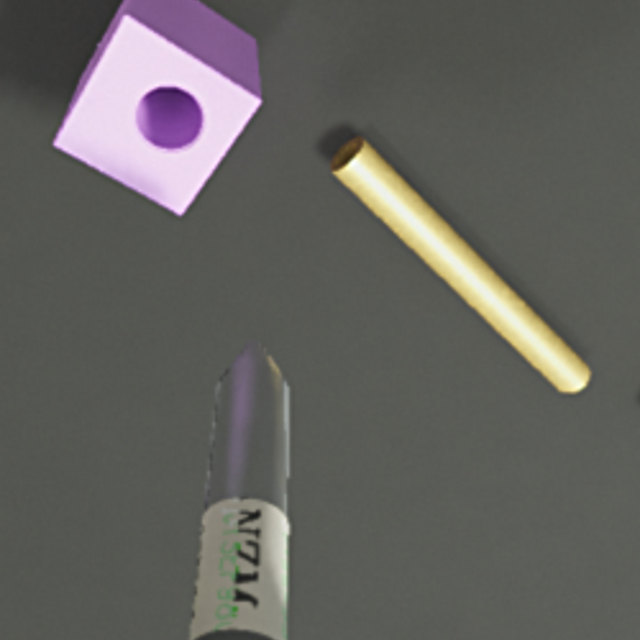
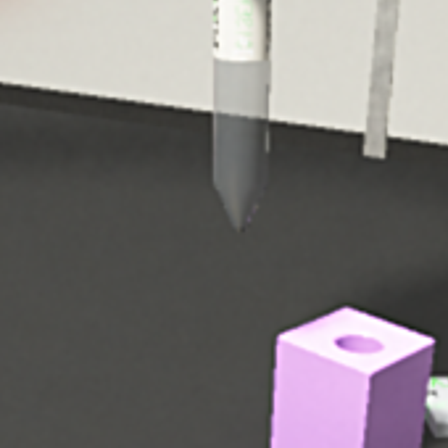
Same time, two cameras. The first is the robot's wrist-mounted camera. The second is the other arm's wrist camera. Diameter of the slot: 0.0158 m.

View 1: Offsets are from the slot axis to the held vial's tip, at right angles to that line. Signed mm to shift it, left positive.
21.3 mm

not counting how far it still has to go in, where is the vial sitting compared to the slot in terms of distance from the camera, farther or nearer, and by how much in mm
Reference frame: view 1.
farther, 34.9 mm

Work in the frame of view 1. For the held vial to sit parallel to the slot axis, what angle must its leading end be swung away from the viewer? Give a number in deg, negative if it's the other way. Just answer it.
2.1

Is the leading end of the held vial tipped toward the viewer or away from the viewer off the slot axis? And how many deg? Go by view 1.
toward, 2.1°

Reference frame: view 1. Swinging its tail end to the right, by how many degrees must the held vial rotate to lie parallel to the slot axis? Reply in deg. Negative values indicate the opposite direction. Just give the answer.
3.4

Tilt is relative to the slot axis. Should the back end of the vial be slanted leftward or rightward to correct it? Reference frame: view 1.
It should be slanted rightward.
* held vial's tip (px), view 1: [254, 346]
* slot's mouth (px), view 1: [169, 119]
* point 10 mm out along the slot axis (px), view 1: [166, 138]
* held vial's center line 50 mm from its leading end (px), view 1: [243, 545]
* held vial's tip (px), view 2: [240, 229]
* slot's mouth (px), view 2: [359, 342]
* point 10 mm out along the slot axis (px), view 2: [362, 313]
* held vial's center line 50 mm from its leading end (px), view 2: [242, 41]
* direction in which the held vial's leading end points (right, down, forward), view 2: [-0.06, 0.91, 0.41]
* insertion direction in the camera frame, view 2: [-0.09, 0.88, 0.47]
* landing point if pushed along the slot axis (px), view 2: [235, 355]
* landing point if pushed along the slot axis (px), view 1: [250, 250]
